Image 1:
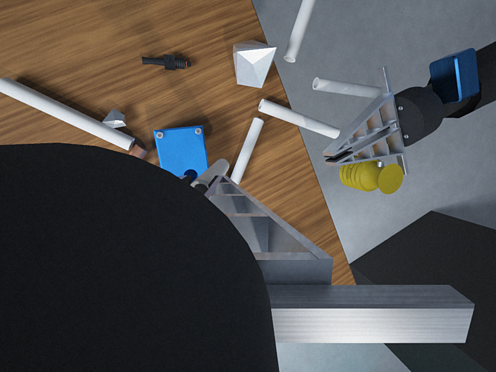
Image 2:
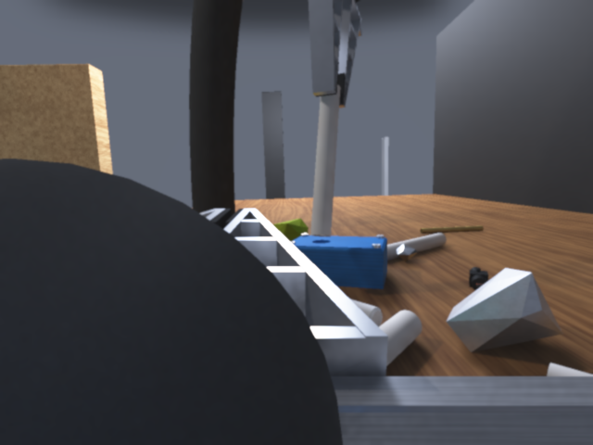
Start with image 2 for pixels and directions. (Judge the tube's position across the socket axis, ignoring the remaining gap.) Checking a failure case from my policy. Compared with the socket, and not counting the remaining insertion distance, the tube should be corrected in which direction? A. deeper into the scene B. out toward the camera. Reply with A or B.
A
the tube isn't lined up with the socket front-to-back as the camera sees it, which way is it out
forward, toward the camera
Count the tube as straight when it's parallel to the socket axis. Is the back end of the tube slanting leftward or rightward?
It slants rightward.
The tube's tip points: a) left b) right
a
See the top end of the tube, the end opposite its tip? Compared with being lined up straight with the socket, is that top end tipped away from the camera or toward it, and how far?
Away from the camera, 15 degrees.
